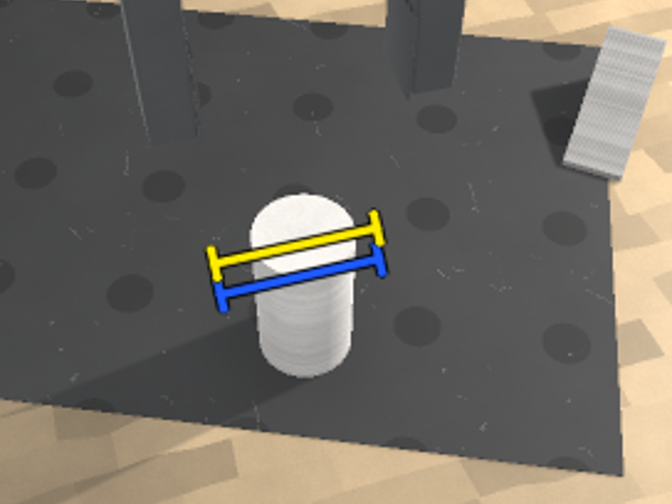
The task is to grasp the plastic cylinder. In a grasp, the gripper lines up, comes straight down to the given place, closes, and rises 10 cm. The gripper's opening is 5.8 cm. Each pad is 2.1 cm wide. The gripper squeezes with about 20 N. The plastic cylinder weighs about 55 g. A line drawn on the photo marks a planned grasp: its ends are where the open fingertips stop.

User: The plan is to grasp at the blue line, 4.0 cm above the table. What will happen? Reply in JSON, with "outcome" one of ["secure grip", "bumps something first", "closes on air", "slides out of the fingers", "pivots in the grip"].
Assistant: {"outcome": "secure grip"}
